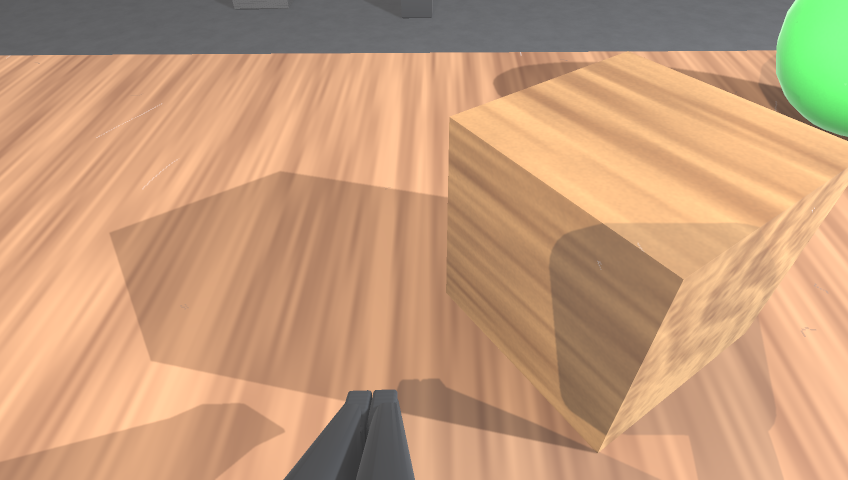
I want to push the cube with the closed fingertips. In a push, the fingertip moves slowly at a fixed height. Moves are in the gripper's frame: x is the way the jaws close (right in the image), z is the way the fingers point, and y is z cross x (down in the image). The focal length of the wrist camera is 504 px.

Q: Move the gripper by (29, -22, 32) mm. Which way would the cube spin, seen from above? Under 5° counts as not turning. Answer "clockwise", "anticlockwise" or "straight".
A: clockwise

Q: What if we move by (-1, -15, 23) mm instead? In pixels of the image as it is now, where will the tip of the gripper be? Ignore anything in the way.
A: (374, 303)

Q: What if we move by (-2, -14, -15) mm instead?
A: (347, 367)

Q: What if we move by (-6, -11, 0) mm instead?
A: (337, 354)

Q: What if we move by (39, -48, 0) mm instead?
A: (577, 148)
